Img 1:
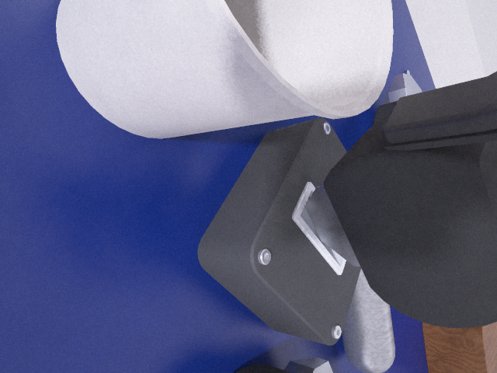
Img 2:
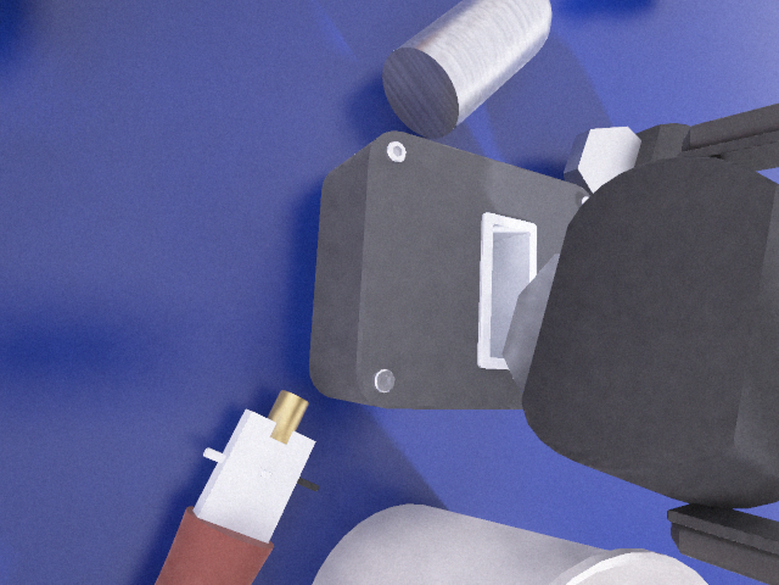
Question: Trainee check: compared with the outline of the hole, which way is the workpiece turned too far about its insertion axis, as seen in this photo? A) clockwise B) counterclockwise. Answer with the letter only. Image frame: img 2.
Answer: A
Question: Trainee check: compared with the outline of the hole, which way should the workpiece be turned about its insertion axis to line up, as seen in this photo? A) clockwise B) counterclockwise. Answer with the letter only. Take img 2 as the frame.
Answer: B
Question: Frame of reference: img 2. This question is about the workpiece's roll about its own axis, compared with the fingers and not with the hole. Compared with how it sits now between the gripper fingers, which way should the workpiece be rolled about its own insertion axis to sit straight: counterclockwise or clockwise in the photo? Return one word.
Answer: counterclockwise
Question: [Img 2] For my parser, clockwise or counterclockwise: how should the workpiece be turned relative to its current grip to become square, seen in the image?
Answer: counterclockwise
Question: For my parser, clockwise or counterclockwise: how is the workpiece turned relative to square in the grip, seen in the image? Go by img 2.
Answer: clockwise
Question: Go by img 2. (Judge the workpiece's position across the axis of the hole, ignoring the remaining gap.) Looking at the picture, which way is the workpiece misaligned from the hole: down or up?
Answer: Down
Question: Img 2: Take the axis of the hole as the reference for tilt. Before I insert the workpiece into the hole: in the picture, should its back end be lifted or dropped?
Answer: Lifted
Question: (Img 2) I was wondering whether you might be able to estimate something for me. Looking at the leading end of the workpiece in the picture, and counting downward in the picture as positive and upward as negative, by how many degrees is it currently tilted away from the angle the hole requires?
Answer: -3°
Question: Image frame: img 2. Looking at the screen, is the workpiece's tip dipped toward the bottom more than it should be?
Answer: No
